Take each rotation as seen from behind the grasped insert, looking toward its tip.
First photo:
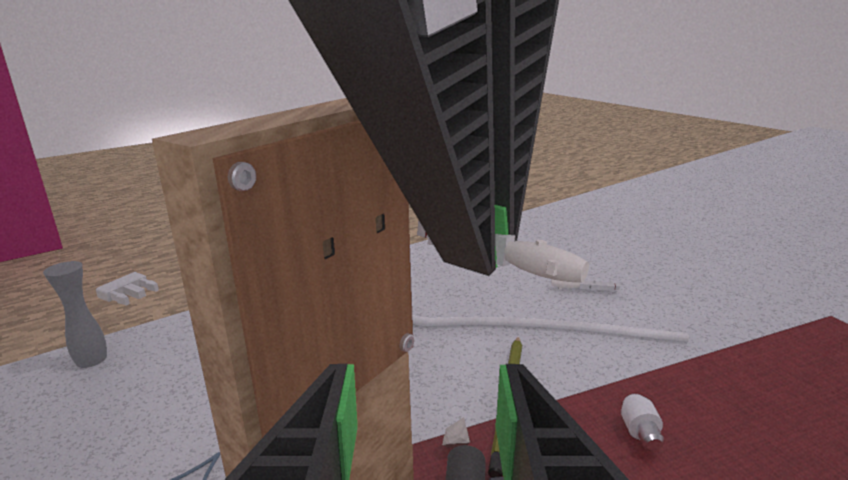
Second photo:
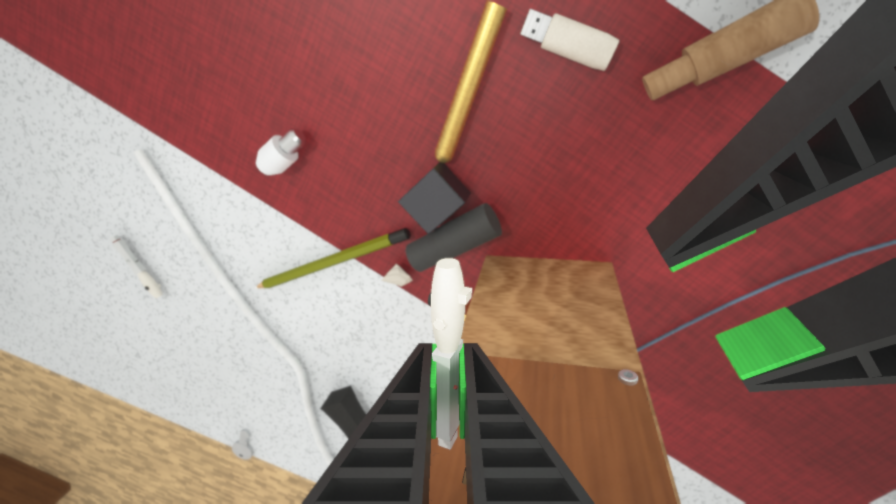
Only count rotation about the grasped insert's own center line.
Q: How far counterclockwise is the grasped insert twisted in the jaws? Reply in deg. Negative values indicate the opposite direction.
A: -23.8

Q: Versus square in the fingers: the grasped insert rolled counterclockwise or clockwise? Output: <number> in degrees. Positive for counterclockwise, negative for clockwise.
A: -23.8

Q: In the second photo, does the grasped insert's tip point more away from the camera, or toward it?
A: away
